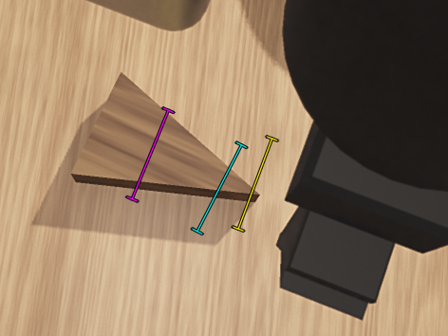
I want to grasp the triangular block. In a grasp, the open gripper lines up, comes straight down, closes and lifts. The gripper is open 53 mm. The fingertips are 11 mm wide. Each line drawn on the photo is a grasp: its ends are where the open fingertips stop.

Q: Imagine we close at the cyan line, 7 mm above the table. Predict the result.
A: It's held firmly, and lifts cleanly.
